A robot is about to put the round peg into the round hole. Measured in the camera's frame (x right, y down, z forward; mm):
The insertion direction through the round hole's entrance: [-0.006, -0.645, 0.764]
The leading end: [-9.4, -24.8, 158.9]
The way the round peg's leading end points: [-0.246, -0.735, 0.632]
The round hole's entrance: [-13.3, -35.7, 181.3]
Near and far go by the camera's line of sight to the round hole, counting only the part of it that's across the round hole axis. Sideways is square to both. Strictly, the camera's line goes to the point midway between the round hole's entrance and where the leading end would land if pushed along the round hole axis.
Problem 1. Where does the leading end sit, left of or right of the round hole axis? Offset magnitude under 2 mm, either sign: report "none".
Right

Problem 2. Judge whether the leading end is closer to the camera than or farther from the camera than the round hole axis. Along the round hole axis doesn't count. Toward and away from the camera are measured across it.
Closer

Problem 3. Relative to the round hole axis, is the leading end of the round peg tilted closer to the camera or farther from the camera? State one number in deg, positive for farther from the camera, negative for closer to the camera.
-7

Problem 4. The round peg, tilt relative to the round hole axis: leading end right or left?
Left
